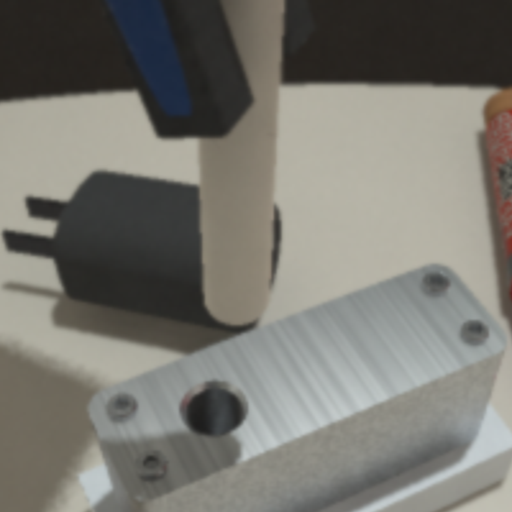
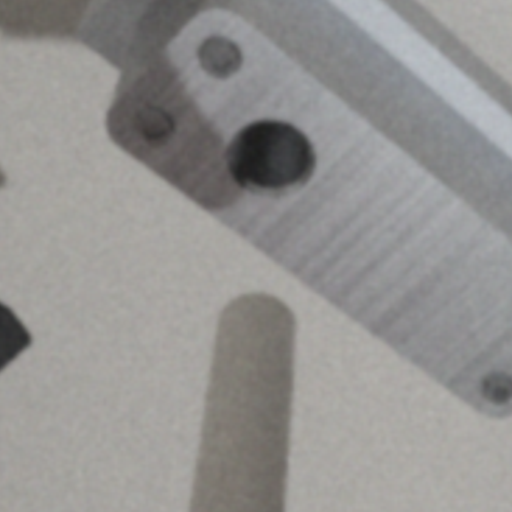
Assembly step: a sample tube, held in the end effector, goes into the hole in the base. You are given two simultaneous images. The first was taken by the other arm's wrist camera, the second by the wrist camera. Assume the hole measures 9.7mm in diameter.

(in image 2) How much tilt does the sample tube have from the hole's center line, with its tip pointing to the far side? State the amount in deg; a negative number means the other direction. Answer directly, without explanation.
-3
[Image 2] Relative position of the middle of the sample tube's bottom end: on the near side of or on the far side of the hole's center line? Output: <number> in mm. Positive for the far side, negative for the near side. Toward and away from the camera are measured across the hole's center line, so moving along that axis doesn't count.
+5.5
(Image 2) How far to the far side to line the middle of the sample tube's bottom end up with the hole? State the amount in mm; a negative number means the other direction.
-5.5
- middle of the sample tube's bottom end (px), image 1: (237, 302)
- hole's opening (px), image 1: (213, 408)
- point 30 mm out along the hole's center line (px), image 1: (200, 283)
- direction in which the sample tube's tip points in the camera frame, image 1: [-0.06, 0.49, 0.87]
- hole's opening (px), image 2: (271, 159)
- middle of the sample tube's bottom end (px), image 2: (257, 321)
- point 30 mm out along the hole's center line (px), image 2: (256, 288)
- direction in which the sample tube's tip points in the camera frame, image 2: [-0.08, -0.58, 0.81]
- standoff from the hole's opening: 28.4 mm
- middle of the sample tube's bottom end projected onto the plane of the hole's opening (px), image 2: (271, 197)
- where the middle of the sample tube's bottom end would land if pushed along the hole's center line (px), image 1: (244, 418)
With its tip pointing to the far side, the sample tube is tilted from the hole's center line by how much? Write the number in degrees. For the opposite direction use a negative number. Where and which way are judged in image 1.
+1
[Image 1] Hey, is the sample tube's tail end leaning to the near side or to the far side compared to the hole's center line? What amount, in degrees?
near side, 1°
